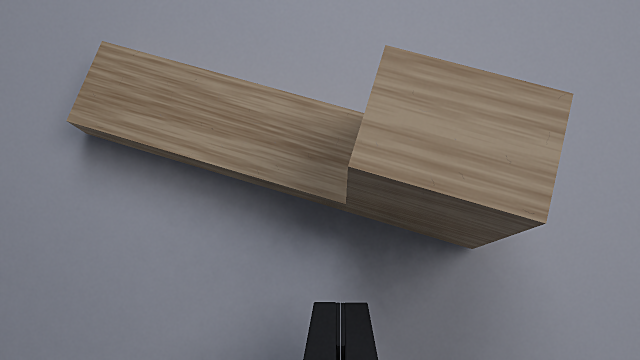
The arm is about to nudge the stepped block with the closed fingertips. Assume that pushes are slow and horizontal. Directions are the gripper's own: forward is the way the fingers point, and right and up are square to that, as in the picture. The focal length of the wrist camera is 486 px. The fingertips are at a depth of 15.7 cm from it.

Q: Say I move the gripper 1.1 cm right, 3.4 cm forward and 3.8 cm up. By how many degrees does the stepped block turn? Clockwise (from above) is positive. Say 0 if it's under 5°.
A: -12

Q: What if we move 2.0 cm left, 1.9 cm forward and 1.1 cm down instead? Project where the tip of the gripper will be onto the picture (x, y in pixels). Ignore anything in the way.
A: (287, 310)

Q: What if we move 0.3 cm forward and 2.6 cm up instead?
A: (340, 257)

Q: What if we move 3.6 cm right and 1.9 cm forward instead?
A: (442, 289)

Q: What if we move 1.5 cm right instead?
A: (388, 328)
